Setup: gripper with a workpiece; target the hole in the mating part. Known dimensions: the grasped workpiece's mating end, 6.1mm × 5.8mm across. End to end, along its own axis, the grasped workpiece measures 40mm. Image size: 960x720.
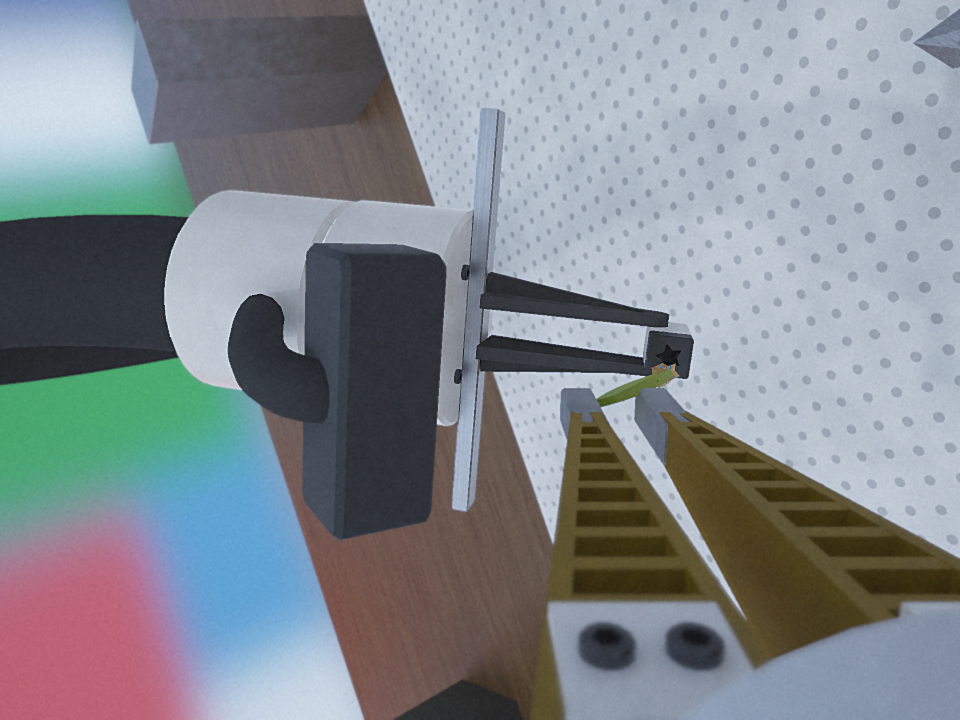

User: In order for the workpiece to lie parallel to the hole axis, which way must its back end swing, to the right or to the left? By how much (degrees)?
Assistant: Right, 25°
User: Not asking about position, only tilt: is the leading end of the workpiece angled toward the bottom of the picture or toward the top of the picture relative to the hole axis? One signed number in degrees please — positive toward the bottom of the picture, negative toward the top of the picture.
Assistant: 1
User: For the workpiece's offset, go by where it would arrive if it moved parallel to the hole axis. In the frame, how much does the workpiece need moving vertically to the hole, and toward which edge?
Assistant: 3.1 mm, toward the top edge
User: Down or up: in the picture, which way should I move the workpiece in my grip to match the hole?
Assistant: up
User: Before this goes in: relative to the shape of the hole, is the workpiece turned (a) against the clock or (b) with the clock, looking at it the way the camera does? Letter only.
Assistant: a
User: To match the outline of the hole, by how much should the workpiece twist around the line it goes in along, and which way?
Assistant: Clockwise, 28°.
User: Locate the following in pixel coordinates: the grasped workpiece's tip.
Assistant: (669, 372)
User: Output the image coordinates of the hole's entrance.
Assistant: (669, 356)
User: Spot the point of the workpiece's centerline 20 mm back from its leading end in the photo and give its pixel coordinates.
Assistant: (639, 385)
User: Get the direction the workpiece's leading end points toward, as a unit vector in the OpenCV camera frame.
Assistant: [0.60, -0.17, 0.79]
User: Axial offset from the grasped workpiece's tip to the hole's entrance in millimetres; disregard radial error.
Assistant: Unclear from nearly end-on: roughly 0 to 21 mm. A look from the side would help.
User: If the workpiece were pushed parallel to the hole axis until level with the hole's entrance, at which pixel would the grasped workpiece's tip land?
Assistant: (668, 367)
